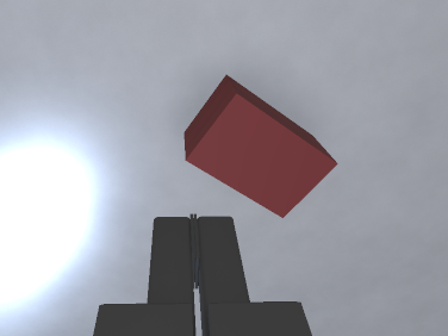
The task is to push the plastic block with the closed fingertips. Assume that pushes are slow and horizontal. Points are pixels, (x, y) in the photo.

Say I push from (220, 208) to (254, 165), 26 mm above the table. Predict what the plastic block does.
It slides, and turns counterclockwise by about 25° (seen from above).
